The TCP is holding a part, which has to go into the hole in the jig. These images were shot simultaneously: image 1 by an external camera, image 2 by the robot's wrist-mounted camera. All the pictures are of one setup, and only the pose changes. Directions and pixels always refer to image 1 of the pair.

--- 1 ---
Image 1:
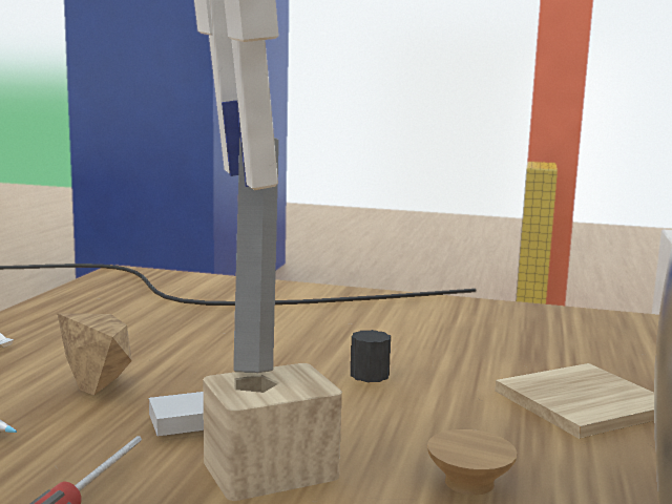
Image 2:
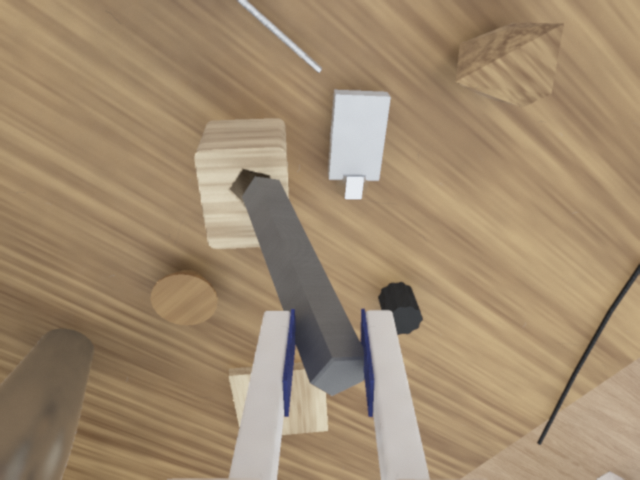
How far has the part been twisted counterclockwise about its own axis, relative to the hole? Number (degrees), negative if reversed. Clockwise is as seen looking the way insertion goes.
0.0
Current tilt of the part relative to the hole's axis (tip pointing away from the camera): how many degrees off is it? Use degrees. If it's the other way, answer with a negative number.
-15.2
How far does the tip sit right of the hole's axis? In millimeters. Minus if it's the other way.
-1.5
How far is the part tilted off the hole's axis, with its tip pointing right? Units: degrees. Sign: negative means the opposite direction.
-1.1
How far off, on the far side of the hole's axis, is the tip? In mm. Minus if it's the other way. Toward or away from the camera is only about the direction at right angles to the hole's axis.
4.6
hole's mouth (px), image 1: [254, 383]

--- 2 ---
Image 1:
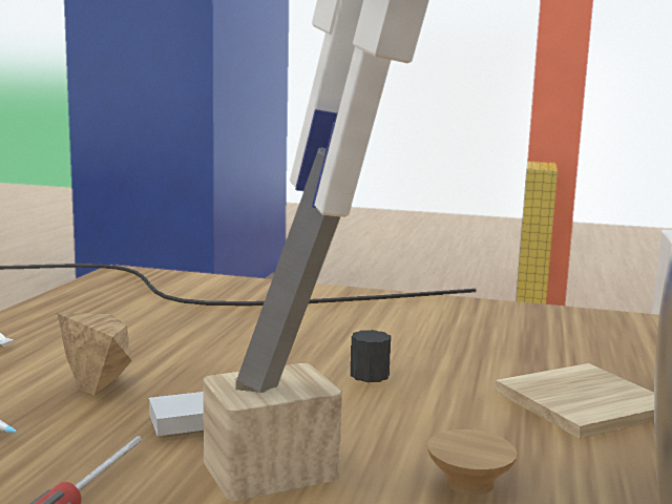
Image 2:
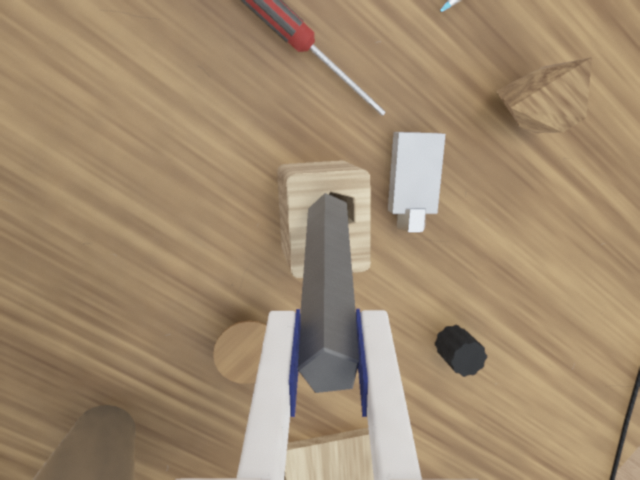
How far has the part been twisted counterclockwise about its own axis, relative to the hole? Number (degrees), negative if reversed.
-8.7
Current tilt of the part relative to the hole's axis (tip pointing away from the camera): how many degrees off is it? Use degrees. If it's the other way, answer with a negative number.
6.8
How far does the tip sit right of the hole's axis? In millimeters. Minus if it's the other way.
0.3
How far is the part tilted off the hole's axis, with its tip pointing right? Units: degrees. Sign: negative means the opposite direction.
-17.6
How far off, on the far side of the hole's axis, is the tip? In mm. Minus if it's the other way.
-5.3
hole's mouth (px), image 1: [254, 383]

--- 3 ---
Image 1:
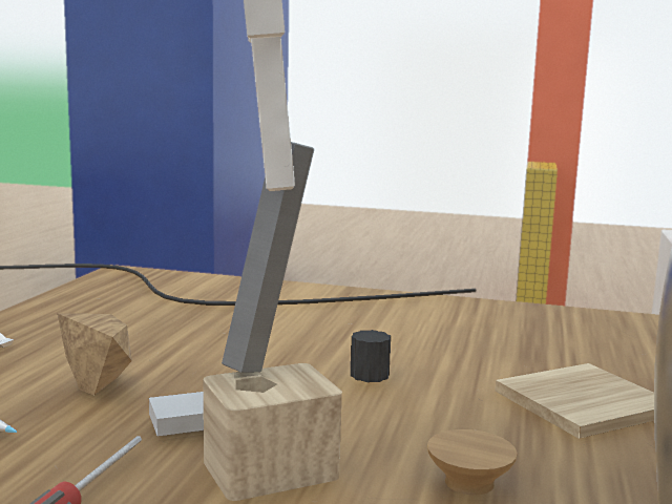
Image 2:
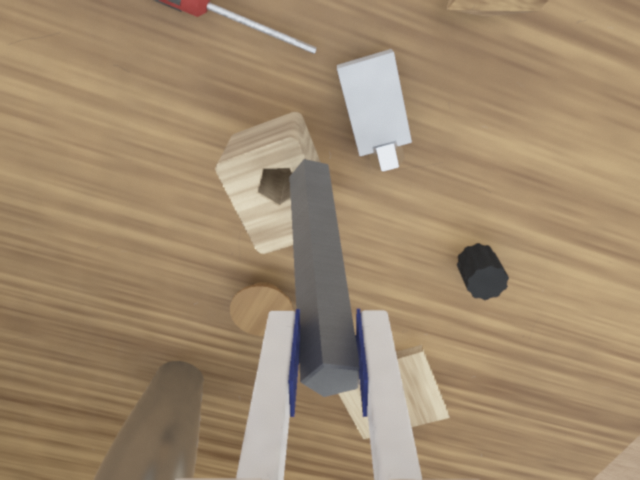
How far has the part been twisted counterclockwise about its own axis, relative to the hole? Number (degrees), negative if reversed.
-19.6
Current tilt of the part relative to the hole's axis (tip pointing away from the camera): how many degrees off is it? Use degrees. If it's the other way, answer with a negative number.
-4.8
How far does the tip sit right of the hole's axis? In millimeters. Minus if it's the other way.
-5.8
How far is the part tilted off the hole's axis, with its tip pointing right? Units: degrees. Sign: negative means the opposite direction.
-12.6
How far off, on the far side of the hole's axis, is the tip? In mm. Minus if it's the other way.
15.0
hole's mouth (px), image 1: [254, 383]
